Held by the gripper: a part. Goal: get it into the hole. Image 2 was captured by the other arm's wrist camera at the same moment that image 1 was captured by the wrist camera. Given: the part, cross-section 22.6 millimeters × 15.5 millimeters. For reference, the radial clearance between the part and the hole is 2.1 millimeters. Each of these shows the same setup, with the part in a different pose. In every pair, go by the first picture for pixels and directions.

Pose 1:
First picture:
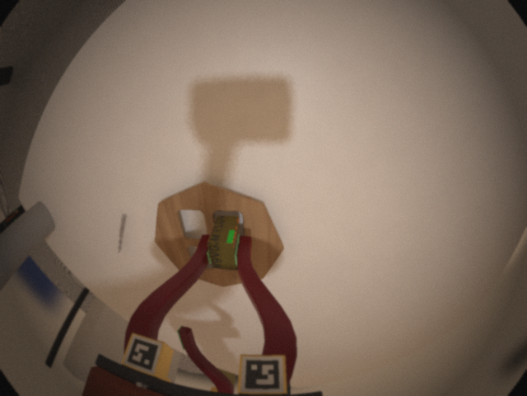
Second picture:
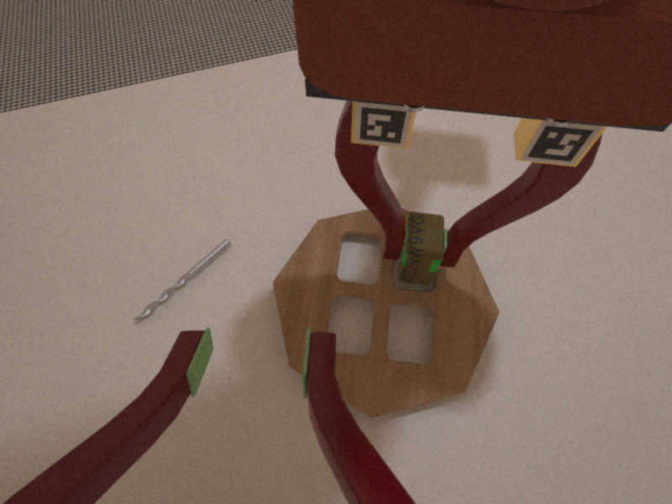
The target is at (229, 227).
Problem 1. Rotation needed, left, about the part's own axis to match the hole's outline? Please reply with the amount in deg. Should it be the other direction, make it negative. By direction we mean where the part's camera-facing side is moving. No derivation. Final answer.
0
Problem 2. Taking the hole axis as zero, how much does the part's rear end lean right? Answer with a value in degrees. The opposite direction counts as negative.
0
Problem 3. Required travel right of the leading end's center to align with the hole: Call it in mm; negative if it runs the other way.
0.0
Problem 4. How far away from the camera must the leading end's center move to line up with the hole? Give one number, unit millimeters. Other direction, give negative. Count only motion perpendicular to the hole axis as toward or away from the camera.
0.0
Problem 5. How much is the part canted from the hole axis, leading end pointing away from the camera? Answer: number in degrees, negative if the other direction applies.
0
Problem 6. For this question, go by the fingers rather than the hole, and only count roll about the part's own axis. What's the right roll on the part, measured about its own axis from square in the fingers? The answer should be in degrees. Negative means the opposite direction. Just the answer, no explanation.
0
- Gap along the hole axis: 1.1 mm

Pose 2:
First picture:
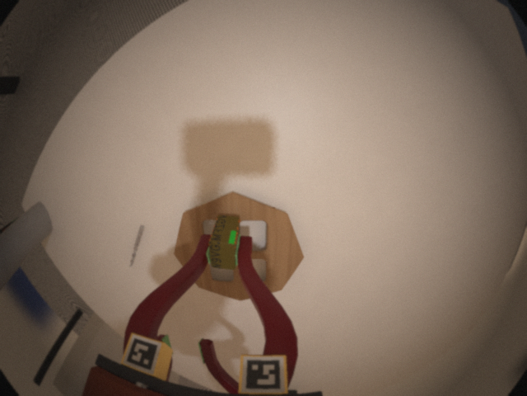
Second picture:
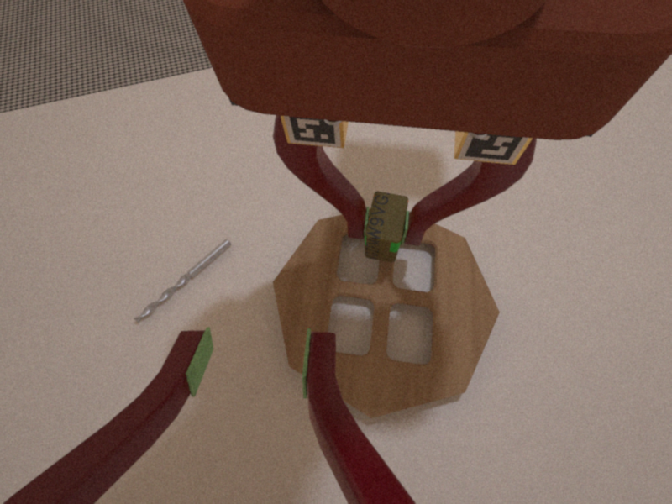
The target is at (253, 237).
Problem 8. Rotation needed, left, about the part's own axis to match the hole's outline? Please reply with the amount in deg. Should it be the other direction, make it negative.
5
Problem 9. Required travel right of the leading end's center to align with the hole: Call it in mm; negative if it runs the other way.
18.0
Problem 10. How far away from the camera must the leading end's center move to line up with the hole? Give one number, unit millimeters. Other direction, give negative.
6.2
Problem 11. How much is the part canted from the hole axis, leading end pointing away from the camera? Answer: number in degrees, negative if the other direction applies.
-9
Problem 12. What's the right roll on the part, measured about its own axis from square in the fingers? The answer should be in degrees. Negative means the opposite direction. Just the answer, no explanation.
5
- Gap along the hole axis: 4.1 mm
